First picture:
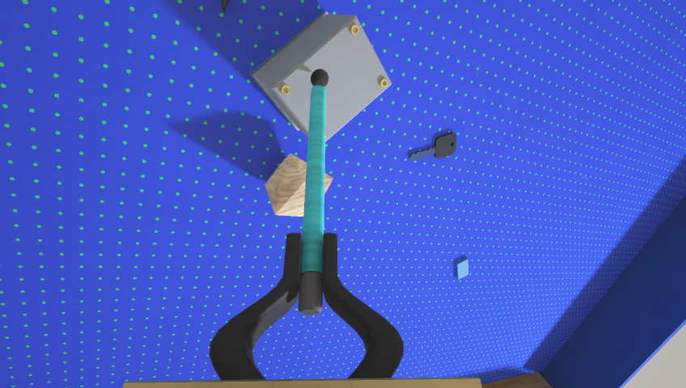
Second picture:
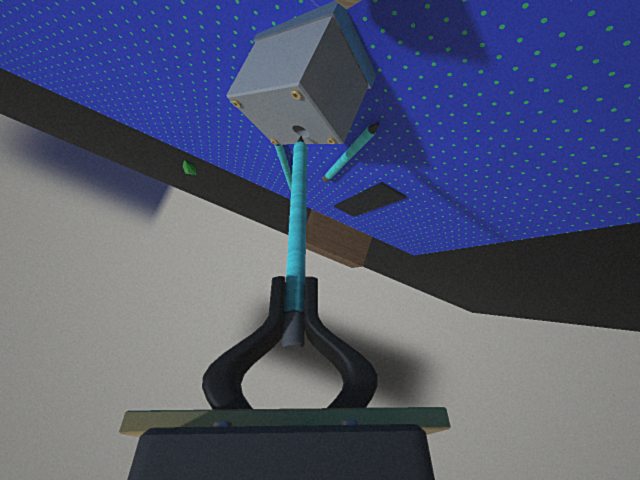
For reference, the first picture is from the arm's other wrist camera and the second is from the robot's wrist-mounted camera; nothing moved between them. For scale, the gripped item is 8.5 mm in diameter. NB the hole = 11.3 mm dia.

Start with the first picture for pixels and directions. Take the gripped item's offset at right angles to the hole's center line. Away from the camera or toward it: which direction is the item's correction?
Away from the camera.
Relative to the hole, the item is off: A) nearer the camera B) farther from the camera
A
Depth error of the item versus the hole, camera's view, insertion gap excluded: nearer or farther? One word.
nearer
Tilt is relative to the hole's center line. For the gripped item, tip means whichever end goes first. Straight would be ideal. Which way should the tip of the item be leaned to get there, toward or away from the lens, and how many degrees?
Toward the lens, 9°
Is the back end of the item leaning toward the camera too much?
Yes
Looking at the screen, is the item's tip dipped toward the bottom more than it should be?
No
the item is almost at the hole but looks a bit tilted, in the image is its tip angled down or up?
its tip is angled up.
